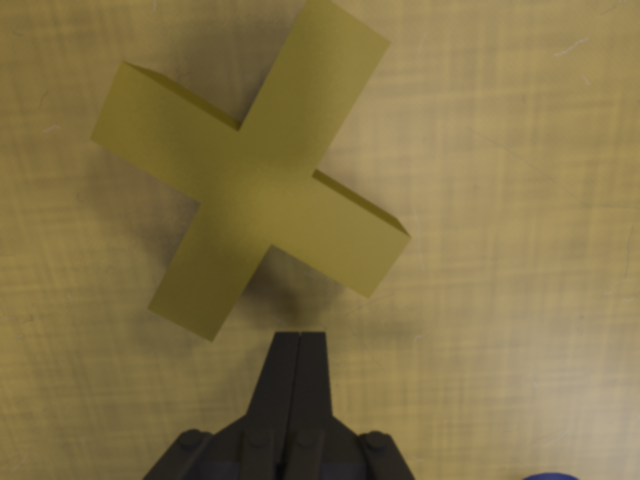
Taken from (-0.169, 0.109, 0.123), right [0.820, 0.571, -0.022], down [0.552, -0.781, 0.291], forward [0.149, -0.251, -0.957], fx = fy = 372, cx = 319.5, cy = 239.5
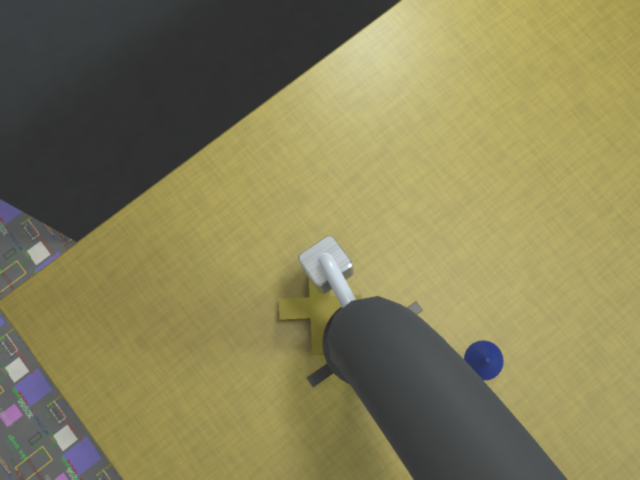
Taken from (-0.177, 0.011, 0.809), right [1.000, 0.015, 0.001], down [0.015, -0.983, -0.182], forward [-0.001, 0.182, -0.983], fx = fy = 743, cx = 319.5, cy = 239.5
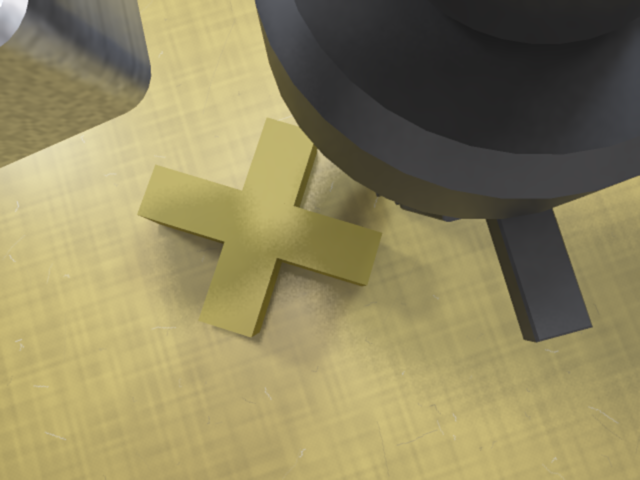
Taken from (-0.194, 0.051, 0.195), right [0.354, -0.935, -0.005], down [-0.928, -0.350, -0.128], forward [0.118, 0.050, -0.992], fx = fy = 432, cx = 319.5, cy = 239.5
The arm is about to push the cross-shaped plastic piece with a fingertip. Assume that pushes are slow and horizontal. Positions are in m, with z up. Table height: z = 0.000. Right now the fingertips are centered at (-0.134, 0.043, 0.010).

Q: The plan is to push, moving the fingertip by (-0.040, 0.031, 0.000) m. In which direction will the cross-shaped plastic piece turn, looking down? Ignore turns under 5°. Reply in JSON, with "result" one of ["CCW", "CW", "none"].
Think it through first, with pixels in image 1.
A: The push goes from (300, 349) to (249, 215).
In image 1, it goes mostly up.
The center of mass is at (262, 183).
The push's line passes left of the center of mass.
Pushing up, left of the center of mass, turns it clockwise.
Answer: {"result": "CW"}
